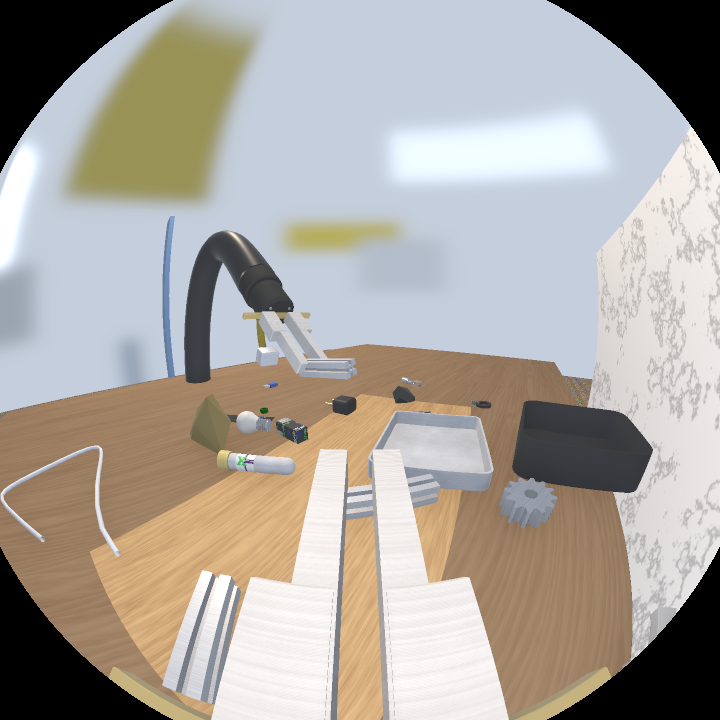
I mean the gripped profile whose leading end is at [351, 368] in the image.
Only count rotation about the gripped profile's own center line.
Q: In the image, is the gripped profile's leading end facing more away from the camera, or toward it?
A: Toward
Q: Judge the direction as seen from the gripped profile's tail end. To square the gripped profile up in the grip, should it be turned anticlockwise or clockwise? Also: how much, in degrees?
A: 9° anticlockwise
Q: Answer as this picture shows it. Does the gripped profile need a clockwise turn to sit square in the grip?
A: Yes
